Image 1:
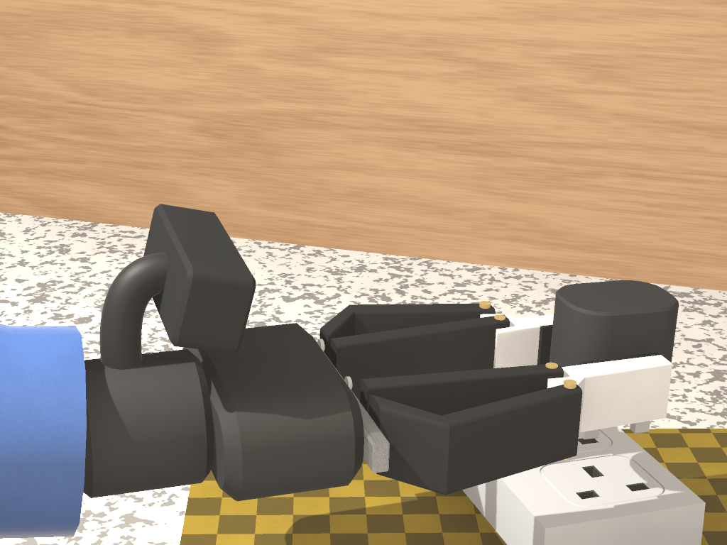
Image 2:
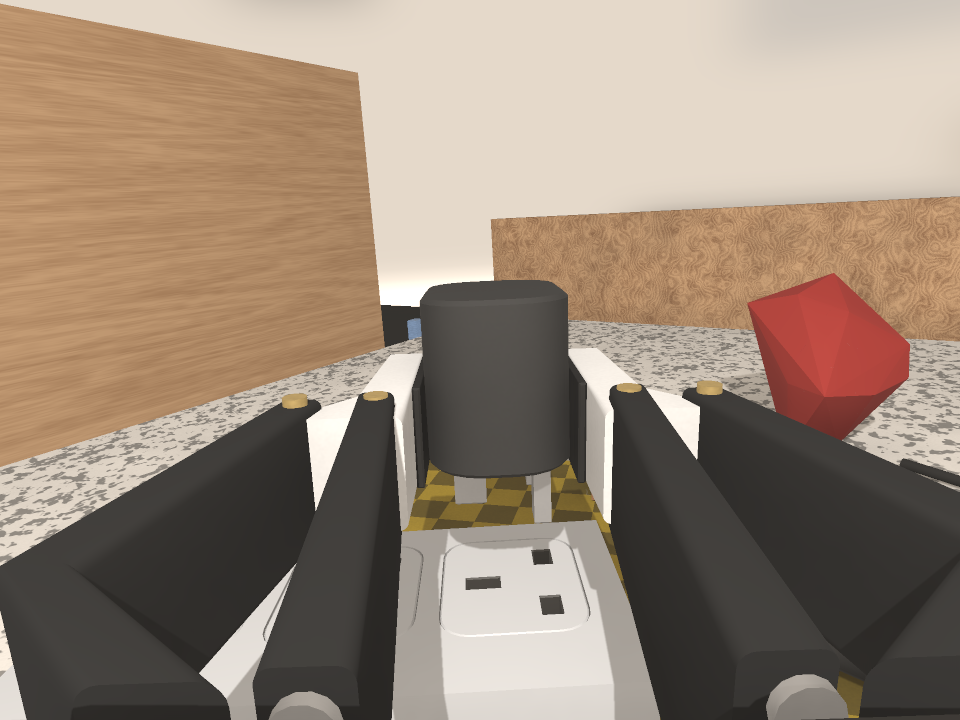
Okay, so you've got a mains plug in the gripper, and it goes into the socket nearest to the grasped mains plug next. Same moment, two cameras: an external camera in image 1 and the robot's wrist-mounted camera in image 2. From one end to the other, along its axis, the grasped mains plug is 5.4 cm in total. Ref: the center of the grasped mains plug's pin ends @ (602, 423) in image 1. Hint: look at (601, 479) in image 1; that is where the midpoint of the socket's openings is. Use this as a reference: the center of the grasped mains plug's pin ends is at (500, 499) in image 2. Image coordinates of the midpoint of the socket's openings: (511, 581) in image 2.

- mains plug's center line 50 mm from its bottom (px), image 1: (616, 306)
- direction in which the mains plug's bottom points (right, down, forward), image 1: [-0.04, 0.94, 0.33]
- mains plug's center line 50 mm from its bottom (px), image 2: (492, 307)
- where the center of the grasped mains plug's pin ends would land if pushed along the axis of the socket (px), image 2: (504, 582)
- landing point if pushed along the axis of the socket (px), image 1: (598, 478)

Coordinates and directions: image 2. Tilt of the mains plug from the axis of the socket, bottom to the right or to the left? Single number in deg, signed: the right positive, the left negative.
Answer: -1

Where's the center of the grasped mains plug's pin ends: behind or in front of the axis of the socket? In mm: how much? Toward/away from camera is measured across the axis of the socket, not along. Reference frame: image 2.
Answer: in front, 1 mm

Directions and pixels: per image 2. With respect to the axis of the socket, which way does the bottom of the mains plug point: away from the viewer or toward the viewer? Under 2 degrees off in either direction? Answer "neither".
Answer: neither

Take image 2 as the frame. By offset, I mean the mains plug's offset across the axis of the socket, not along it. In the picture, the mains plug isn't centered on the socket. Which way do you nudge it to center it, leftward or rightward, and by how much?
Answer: Rightward, 2 mm

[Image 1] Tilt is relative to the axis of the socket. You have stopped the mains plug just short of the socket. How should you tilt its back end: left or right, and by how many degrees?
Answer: Left, 2°

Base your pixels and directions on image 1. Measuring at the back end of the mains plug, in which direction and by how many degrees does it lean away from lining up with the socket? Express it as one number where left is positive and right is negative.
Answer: -2°

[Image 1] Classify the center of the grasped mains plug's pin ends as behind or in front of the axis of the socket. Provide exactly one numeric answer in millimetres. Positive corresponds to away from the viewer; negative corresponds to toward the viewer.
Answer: 1

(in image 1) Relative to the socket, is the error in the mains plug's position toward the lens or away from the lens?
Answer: Away from the lens

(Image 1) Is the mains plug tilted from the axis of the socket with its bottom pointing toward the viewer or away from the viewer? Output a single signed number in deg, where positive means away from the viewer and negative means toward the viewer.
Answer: 0
